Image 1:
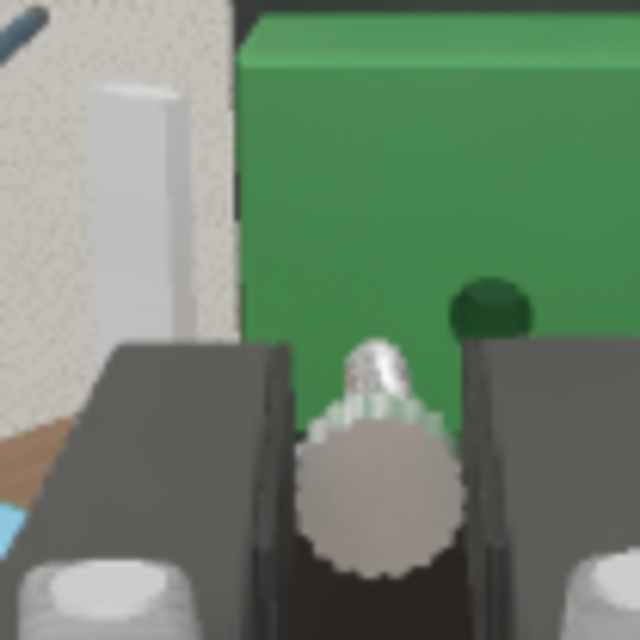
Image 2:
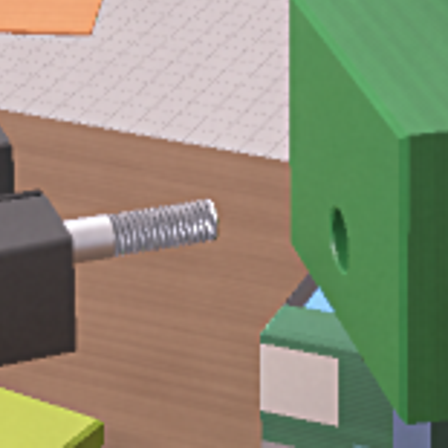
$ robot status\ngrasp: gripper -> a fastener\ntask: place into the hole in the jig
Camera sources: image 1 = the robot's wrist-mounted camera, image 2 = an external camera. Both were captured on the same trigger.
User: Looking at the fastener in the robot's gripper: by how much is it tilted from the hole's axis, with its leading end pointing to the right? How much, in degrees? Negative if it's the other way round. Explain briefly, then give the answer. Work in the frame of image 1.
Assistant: Leading end at (376, 370)
20 mm back along its center line: (379, 493)
If it were straight, that would be at (347, 490)
The difference has a component of 31.9 px to the right
At about 18.24 px/mm, that's 31.9 / 18.24 = 1.7 mm
Its back end leans asin(1.7 / 20) = 5° that way, so its leading end points to the left
Answer: -5
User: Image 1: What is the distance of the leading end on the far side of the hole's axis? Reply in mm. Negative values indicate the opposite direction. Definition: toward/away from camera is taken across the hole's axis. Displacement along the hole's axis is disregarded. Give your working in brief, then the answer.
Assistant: Image 1: leading end at (376, 370), hole at (490, 320)
Image 2: leading end at (211, 219), hole at (339, 239)
Let g be the gap along the axis, d the offset away from image 1's camera, and s the offset to the right in image 1
s ≈ -6.8 mm
In image 1 it looks 3.9 mm out along the axis: 0.31 g + 0.95 d + 0.06 s = 3.9
In image 2 it looks 11.2 mm out along the axis: 0.97 g + 0.15 d - 0.21 s = 11.2
Solving: g = 9.9 mm, d = 1.3 mm
Answer: 1.3
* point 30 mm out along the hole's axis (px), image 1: (473, 490)
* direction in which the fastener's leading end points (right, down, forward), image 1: [-0.02, -0.25, 0.97]
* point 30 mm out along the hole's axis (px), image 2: (9, 276)
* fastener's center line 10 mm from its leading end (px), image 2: (107, 236)
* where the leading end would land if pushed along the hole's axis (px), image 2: (317, 208)
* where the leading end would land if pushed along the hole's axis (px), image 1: (387, 321)
